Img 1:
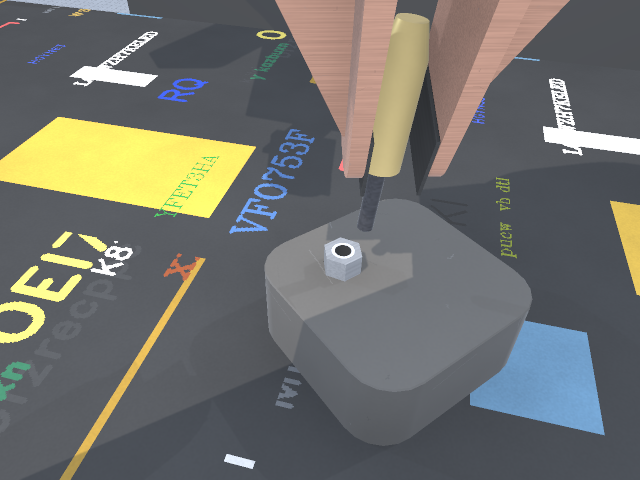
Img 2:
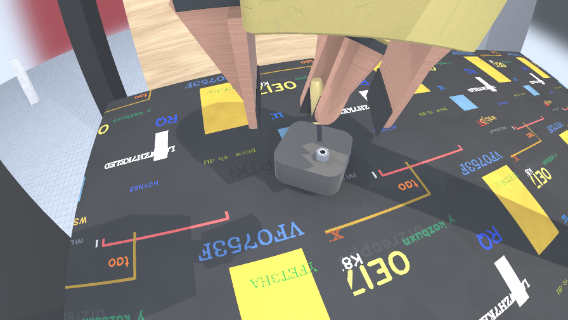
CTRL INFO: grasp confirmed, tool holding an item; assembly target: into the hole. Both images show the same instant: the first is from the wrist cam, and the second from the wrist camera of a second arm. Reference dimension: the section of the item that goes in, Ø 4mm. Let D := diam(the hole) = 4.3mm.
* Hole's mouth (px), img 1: x=343, y=250
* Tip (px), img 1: x=364, y=228
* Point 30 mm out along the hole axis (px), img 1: x=350, y=148
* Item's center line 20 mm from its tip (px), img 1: x=380, y=157
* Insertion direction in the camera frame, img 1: [-0.02, 0.75, 0.66]
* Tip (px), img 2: x=319, y=140
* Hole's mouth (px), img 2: x=322, y=151
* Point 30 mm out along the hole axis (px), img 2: x=325, y=120
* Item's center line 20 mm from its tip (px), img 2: x=318, y=118
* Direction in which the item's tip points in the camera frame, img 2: [0.11, 0.74, 0.66]
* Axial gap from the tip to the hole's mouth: 7.6 mm
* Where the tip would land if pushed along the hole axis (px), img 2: x=319, y=148
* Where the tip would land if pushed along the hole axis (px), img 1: x=362, y=251
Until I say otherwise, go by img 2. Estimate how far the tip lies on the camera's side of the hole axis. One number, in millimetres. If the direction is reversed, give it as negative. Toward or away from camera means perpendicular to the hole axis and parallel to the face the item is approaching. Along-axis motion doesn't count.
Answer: -3.7
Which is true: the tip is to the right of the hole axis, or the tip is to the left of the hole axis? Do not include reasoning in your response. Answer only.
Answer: Left
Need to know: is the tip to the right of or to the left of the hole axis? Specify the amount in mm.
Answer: 3.1 mm left
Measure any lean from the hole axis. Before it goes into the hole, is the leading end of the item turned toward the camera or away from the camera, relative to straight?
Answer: toward
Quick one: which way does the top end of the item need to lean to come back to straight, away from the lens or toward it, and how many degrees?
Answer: Toward the lens, 3°
